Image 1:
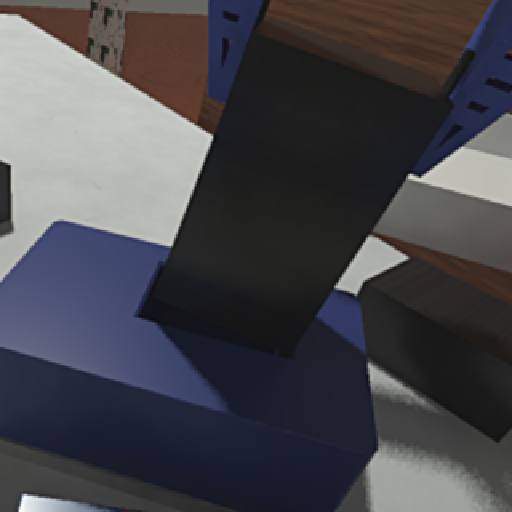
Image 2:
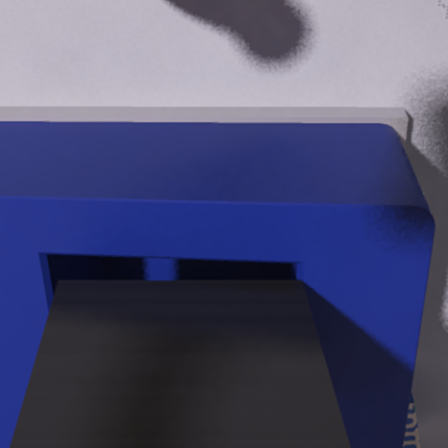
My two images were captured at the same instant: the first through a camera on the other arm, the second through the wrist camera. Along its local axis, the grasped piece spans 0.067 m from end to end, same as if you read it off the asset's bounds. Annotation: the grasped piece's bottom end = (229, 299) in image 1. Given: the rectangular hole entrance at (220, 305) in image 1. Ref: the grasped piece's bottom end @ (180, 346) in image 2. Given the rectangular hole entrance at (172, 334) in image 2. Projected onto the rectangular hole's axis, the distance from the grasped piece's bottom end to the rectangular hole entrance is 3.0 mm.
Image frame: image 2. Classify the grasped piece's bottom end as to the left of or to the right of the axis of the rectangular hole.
right
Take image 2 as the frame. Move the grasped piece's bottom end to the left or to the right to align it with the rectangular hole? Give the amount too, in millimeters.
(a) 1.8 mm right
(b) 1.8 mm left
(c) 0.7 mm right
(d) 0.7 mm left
b
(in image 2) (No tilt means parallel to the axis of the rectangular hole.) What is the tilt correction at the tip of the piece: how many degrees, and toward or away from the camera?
2° toward the camera
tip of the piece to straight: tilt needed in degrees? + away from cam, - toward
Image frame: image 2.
-2°
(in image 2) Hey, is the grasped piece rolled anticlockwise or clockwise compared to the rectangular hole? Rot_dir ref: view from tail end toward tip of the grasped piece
clockwise
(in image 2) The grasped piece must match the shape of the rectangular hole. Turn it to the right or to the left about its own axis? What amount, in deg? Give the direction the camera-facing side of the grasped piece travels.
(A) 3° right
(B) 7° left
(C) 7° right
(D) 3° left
D
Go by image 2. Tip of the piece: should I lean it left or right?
Right.
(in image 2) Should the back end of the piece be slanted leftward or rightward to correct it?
It should be slanted leftward.
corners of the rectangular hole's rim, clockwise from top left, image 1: (161, 262), (294, 296), (291, 357), (137, 315)
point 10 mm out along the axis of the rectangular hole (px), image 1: (228, 277)
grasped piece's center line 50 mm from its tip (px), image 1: (311, 134)
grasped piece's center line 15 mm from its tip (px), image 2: (180, 411)
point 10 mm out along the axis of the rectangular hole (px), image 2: (163, 373)
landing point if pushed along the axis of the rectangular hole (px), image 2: (182, 335)
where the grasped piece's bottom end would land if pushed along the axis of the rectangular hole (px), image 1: (226, 307)
